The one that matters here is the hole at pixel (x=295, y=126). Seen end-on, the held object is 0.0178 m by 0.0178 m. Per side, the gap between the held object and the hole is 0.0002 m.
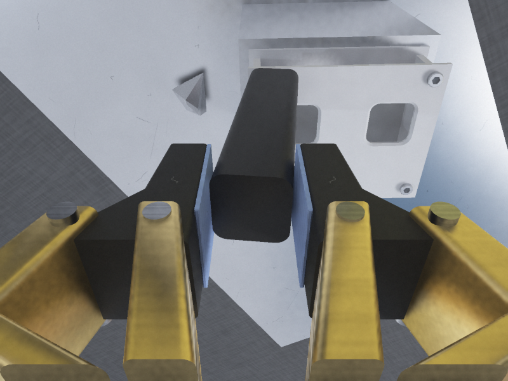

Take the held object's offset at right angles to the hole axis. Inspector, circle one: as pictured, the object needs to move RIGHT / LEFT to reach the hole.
Right
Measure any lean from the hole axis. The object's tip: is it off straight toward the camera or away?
Away, by 3.0°.
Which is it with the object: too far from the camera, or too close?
Too close to the camera, 18.9 mm.
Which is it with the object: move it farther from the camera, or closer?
Move it farther from the camera, 18.9 mm.
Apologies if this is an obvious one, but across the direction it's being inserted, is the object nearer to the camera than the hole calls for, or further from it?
nearer
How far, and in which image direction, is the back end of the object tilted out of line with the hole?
5.9° to the left
